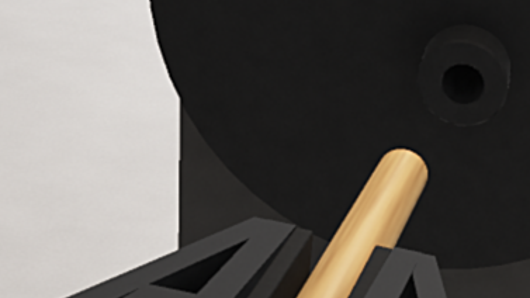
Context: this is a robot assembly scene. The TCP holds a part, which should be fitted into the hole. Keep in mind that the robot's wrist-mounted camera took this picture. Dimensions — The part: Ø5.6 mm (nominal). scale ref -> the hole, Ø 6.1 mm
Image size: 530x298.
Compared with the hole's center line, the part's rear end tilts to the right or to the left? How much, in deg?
left, 5°
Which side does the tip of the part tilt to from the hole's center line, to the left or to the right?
right
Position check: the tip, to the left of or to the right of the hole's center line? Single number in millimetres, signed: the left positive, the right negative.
4.4
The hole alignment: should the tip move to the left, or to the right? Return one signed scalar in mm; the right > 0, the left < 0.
4.4
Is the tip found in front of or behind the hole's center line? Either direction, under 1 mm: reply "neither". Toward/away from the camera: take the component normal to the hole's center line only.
in front
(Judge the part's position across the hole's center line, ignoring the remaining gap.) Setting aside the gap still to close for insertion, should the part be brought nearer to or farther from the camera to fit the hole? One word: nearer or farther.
farther
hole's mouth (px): (462, 84)
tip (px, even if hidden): (404, 170)
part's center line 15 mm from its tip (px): (372, 228)
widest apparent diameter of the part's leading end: 42 px
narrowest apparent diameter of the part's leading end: 37 px
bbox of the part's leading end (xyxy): [383, 151, 424, 189]
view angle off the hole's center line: 21°
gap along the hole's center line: 36.0 mm
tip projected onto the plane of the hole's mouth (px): (435, 64)
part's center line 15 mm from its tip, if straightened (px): (385, 232)
